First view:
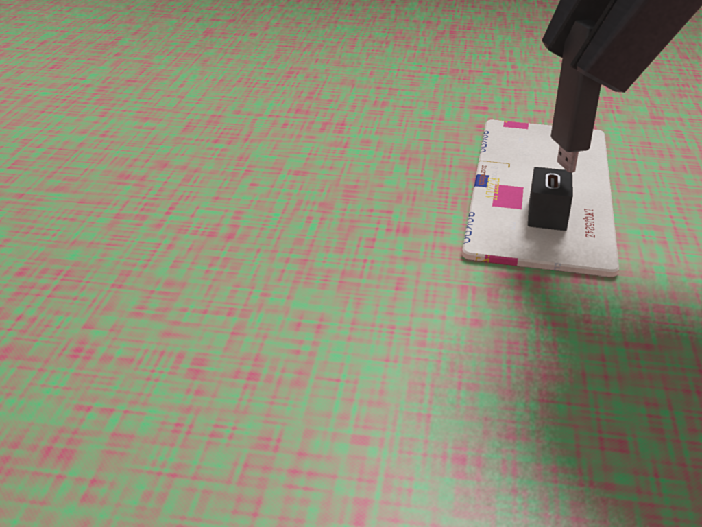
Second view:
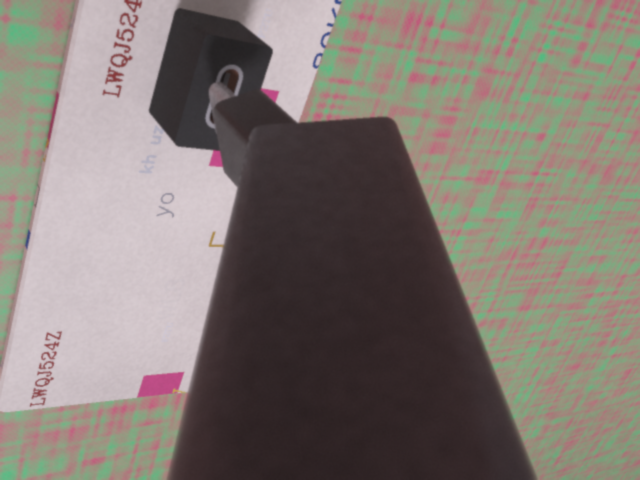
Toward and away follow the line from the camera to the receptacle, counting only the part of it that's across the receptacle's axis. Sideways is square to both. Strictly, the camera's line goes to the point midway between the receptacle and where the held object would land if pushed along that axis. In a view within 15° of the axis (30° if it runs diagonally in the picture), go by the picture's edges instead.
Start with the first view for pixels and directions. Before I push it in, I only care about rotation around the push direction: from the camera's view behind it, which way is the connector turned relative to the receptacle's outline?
Counterclockwise

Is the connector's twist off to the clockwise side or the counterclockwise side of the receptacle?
counterclockwise

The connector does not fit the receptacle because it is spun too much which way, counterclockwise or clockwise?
counterclockwise

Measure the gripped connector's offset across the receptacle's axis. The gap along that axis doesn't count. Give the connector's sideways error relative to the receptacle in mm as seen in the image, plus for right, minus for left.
+2.9 mm

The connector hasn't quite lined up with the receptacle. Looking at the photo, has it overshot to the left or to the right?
It has overshot to the right.

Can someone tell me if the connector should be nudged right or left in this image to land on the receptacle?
It should be nudged left.
